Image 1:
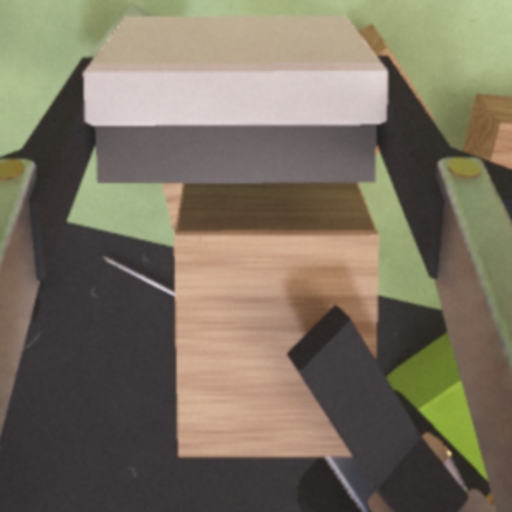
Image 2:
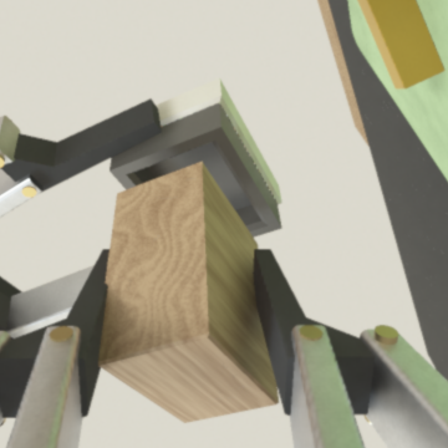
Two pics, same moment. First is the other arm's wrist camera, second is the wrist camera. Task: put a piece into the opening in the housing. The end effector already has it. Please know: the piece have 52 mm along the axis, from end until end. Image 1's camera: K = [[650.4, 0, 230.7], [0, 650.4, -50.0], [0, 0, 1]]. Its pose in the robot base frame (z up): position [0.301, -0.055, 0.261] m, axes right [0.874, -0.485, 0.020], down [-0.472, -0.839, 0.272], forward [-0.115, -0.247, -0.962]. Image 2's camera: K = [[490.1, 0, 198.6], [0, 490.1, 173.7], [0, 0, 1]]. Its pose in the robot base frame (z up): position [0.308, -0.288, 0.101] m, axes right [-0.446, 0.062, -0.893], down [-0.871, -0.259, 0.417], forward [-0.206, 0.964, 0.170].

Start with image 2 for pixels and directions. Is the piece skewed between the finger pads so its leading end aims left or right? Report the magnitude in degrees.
0°
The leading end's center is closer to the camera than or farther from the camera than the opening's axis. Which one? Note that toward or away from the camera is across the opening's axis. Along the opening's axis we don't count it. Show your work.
Image 2: leading end at (191, 218), opening at (201, 201)
Image 1: leading end at (272, 198), opening at (235, 140)
Let g be the gap along the axis, d the offset away from image 2's camera, and s the offset to the right in image 2
s ≈ -3.4 mm
In image 2 it looks 5.2 mm out along the axis: 0.74 g + 0.67 d + 0.01 s = 5.2
In image 1 it looks 8.3 mm across the axis (right is positive): -0.9 d - 0.43 s = 8.3
Solving: g = 14.0 mm, d = -7.6 mm
=> closer
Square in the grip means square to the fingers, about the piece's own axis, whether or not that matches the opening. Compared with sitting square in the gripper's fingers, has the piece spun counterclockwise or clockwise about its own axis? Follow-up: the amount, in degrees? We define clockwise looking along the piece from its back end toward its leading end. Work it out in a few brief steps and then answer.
Across its leading end, its midline runs from (154, 231) to (230, 205)
Square in the fingers, that would run from (149, 218) to (233, 218)
So it's rolled about 27° counterclockwise
=> 27° counterclockwise
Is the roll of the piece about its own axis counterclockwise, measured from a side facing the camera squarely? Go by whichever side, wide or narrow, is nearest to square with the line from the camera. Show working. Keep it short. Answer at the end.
Across its leading end, its midline runs from (154, 231) to (230, 205)
Square to the camera, that would run from (149, 219) to (233, 217)
So it's rolled about 26° counterclockwise
=> yes
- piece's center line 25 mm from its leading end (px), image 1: (272, 300)
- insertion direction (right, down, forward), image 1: [-0.01, -0.99, -0.12]
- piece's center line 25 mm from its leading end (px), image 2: (192, 287)
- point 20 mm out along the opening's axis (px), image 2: (203, 248)
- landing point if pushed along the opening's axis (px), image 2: (191, 186)
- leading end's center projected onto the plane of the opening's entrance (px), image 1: (272, 140)
